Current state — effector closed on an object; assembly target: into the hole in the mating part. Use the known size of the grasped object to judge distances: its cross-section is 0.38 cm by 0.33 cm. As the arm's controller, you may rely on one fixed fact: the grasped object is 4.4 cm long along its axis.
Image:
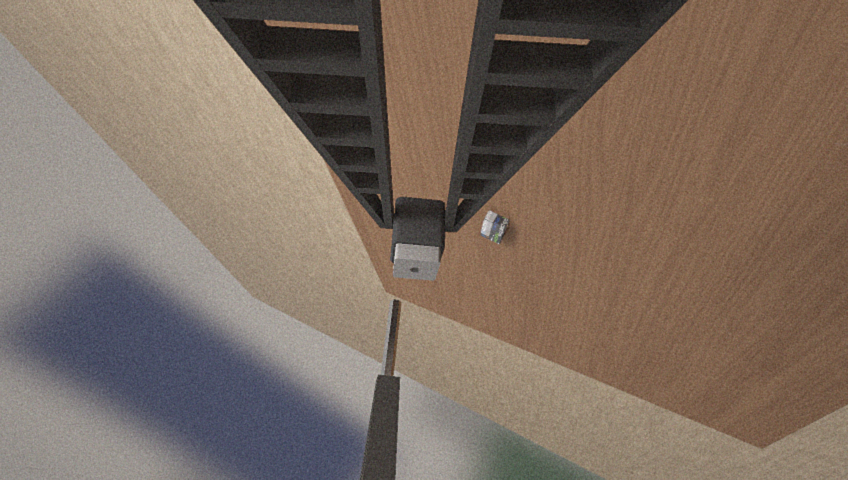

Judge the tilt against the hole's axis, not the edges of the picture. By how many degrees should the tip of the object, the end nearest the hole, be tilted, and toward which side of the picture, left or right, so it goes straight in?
2.2° to the left
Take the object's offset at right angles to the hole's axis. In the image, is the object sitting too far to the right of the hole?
No
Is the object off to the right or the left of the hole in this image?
The left
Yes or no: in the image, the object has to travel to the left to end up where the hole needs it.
No
